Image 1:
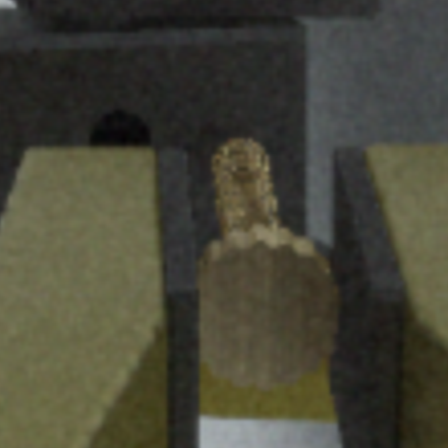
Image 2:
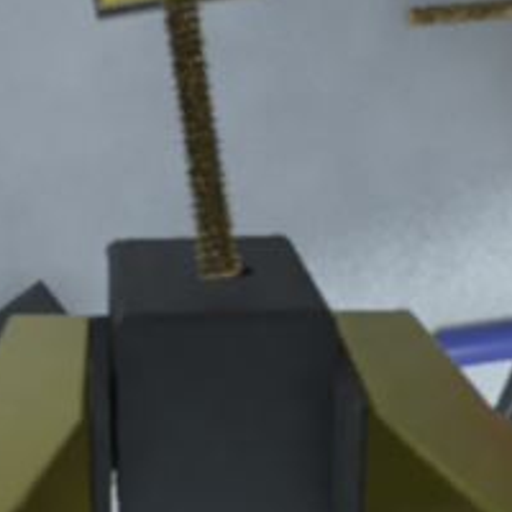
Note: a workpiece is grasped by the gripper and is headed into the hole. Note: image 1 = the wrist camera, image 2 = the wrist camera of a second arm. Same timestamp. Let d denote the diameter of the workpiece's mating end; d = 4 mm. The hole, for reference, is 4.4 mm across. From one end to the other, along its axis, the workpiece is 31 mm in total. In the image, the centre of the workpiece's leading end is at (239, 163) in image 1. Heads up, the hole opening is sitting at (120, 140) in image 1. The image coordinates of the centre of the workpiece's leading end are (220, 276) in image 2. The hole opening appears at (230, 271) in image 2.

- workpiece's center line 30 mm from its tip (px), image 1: (262, 310)
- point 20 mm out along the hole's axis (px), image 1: (169, 187)
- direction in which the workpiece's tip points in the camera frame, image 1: [0.02, -0.34, 0.94]
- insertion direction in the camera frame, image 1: [-0.13, -0.20, 0.97]
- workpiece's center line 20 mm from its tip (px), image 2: (186, 47)
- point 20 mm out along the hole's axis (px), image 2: (232, 54)
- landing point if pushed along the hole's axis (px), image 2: (220, 295)
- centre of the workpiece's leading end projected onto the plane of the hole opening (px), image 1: (234, 159)
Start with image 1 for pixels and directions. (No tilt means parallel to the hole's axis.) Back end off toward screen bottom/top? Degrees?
Toward screen bottom, 8°
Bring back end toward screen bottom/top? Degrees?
Toward screen top, 8°
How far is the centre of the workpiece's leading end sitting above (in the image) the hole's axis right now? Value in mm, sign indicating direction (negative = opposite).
-1.5
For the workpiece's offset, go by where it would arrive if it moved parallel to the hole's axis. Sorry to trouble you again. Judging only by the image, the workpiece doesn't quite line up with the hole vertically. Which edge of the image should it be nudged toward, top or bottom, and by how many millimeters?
Top, 1.5 mm
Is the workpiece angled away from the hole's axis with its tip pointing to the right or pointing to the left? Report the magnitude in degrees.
right, 9 deg
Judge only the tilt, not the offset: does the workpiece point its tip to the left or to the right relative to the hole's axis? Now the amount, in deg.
right, 9 deg
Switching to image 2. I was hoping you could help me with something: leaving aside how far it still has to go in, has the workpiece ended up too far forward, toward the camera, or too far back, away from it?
forward
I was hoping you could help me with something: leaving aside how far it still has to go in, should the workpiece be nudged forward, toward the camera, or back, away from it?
back
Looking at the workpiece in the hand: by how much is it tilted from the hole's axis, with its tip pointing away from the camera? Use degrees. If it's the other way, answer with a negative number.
-8
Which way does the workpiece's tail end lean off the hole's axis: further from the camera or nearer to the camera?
further
